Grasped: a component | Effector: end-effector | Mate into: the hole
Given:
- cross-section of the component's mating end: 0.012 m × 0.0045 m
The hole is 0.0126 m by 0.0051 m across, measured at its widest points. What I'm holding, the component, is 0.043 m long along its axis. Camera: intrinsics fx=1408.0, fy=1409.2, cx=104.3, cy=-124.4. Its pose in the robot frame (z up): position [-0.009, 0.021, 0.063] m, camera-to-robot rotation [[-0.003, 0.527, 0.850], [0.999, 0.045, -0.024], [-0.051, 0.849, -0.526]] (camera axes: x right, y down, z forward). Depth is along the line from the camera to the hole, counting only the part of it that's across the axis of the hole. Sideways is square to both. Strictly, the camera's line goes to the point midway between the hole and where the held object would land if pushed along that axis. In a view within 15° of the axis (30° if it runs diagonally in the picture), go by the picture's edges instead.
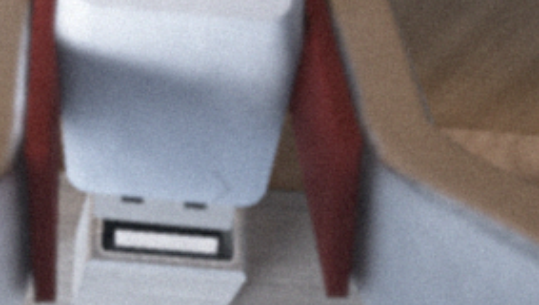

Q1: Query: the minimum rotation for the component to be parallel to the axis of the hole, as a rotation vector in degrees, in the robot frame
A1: [0, 1, -7]
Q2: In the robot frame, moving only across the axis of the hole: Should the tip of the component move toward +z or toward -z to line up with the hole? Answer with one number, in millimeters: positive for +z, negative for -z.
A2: -0.8
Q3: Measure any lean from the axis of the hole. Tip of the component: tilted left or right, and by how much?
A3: Right by 6°
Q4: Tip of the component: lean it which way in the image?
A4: Left
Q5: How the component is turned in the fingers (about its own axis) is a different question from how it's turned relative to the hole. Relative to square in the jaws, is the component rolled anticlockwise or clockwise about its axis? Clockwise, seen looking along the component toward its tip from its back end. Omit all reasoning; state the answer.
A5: Clockwise
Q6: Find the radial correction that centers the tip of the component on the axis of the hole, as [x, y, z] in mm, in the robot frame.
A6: [0.2, 1.9, -0.8]
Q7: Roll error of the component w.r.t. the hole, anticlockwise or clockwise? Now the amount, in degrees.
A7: 3° clockwise
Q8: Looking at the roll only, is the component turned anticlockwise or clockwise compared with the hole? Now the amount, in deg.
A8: 3° clockwise
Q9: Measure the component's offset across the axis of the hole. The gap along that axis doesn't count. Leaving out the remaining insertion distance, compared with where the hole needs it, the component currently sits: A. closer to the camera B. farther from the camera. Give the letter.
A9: A
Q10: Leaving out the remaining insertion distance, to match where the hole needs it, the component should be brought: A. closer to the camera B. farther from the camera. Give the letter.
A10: B
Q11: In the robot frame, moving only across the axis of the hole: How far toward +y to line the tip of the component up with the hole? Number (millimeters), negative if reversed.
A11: +1.9
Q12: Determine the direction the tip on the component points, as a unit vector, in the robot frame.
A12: [1.00, 0.01, 0.01]
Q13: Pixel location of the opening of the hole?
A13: (168, 230)
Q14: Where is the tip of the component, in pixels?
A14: (163, 199)
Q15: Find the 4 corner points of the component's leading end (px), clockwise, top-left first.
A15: (98, 169), (233, 181), (230, 231), (93, 218)
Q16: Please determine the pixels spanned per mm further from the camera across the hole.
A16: 10.2
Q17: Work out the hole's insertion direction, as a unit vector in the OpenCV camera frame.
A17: [-0.11, 0.52, 0.85]
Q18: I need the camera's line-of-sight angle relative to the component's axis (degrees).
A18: 20
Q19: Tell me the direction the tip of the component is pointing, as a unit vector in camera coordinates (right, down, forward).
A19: [0.01, 0.54, 0.84]
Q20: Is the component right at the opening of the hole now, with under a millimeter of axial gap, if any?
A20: No
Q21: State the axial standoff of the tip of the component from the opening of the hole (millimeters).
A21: 10.6
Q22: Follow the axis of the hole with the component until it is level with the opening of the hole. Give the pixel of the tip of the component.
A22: (147, 236)
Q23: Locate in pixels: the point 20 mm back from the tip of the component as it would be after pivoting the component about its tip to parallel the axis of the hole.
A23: (201, 113)
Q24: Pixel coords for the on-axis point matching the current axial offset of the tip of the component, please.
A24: (185, 193)
